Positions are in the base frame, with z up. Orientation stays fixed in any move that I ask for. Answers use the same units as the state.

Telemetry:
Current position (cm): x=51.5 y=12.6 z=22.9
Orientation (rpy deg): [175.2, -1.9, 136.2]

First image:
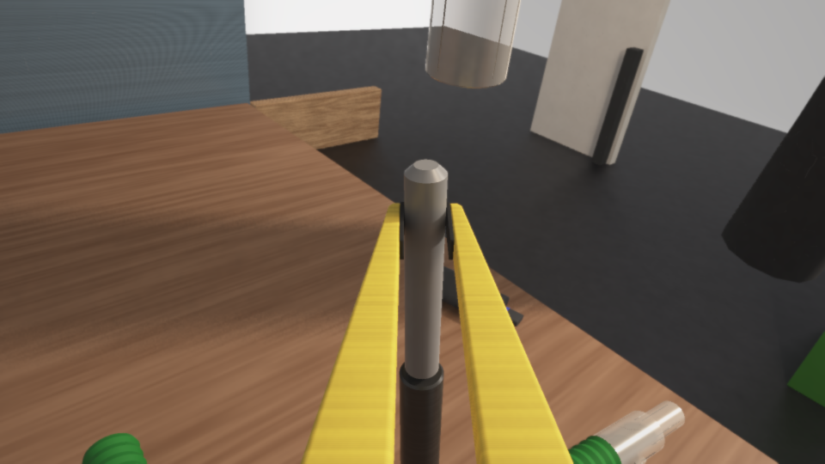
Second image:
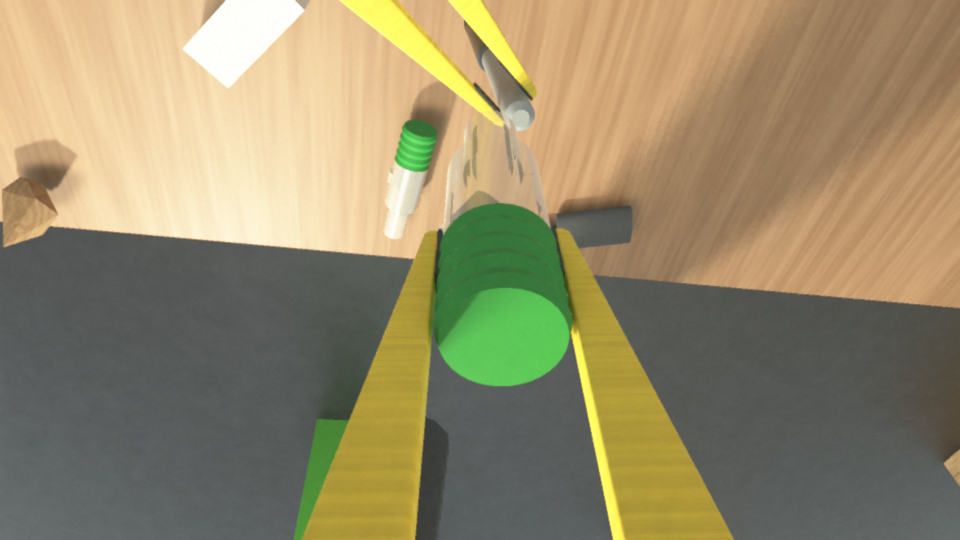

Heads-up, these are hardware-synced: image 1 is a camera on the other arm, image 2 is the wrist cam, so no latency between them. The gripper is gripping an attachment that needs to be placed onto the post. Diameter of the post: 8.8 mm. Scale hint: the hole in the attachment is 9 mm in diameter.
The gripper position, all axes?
x=51.5 y=12.6 z=22.9
